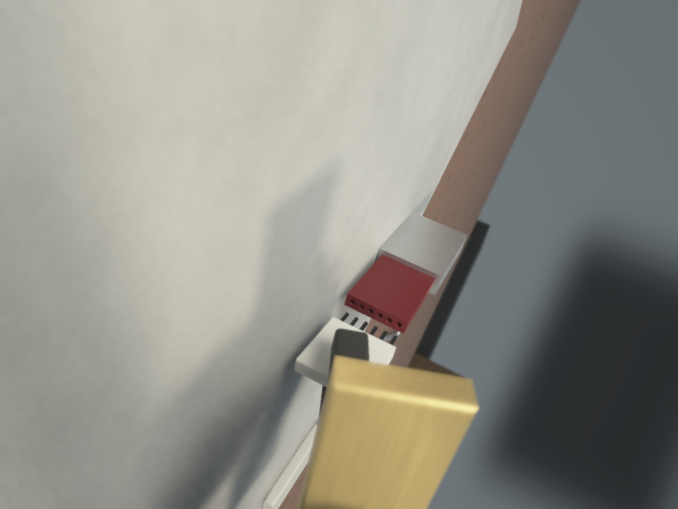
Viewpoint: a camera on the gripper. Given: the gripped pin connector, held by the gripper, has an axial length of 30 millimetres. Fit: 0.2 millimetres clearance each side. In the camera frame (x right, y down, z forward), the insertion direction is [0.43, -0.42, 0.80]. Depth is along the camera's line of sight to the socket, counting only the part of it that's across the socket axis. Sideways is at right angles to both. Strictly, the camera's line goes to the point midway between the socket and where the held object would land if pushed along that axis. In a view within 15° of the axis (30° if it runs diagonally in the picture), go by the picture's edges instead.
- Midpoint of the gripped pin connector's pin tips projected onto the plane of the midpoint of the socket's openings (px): (378, 315)
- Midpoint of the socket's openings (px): (375, 313)
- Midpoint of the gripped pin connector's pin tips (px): (370, 325)

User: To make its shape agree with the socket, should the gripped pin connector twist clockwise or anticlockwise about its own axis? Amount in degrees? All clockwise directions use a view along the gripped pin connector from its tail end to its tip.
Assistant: Clockwise, 1.2 degrees

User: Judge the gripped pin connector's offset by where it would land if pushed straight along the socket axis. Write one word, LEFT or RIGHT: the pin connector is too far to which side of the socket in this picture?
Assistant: RIGHT
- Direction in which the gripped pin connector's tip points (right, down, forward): [0.43, -0.42, 0.80]
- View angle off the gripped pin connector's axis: 41.0 degrees
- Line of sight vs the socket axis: 39.6 degrees

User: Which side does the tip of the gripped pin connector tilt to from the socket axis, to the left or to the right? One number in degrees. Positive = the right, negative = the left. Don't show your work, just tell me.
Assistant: 0.0

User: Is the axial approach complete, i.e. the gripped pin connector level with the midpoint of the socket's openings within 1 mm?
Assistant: No
